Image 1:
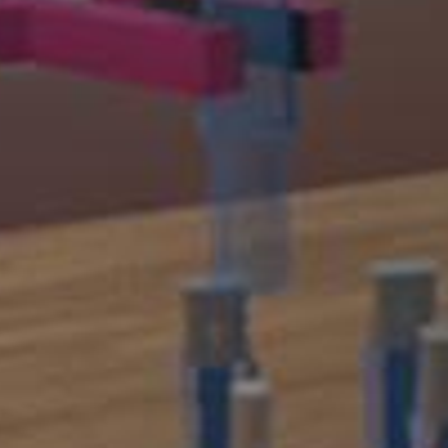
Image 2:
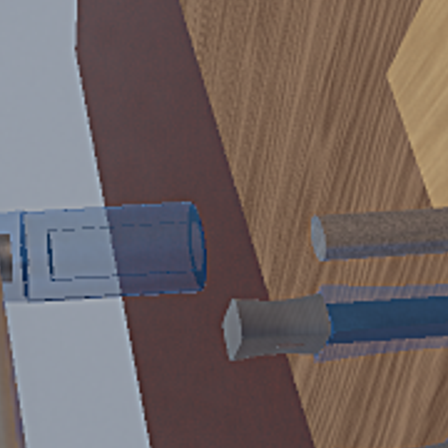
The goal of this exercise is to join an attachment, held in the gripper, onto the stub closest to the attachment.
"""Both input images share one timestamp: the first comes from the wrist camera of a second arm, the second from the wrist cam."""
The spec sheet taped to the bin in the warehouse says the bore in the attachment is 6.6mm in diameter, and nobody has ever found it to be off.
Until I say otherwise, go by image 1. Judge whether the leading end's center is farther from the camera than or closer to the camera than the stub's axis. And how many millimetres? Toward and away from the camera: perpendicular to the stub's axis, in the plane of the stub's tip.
0.0 mm

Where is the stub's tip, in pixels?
(250, 388)

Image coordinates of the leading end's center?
(249, 283)

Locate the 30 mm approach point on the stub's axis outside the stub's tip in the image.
(248, 201)

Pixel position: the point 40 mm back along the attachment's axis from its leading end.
(245, 22)

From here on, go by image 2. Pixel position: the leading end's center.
(196, 245)

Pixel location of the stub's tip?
(318, 238)

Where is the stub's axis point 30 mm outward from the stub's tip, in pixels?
(104, 251)

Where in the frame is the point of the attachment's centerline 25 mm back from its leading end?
(17, 257)

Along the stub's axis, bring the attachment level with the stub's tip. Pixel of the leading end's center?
(318, 238)

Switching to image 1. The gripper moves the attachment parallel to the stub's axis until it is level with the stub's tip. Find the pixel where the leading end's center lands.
(250, 388)
